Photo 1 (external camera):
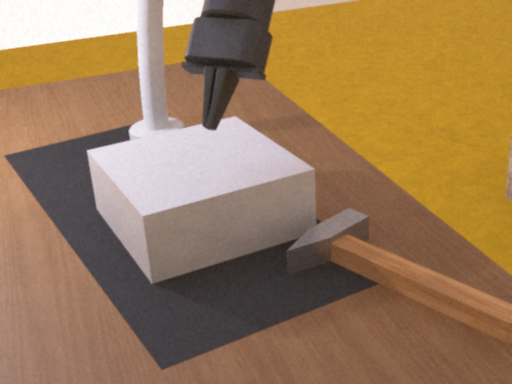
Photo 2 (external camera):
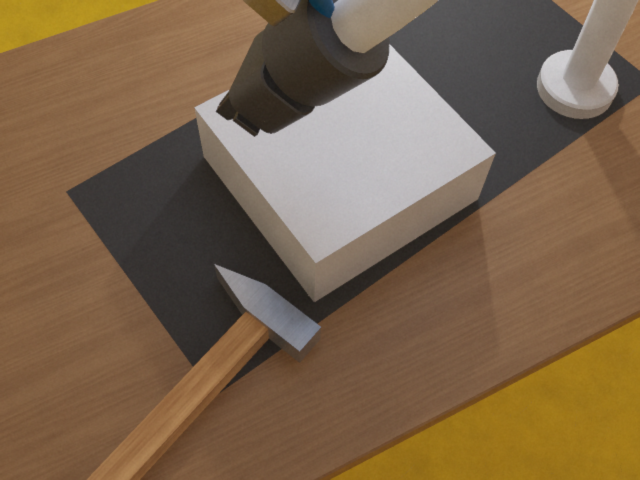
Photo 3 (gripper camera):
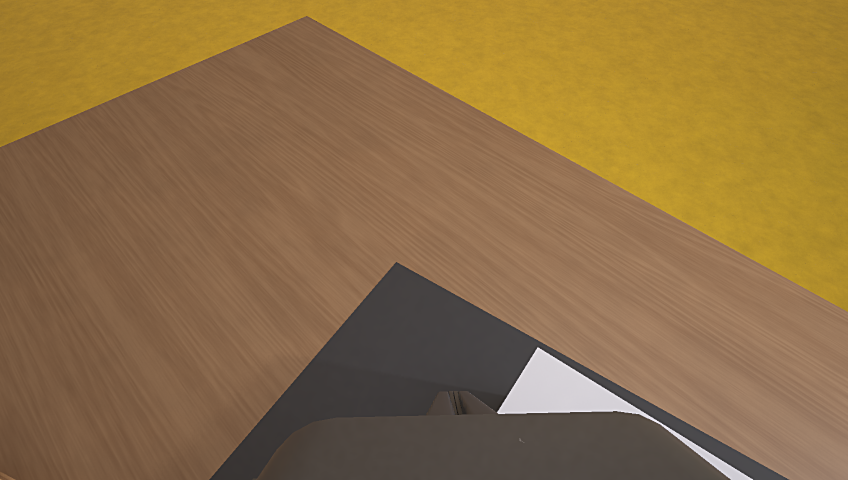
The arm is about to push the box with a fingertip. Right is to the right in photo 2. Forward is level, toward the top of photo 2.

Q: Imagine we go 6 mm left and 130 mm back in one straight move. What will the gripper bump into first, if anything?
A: Nothing
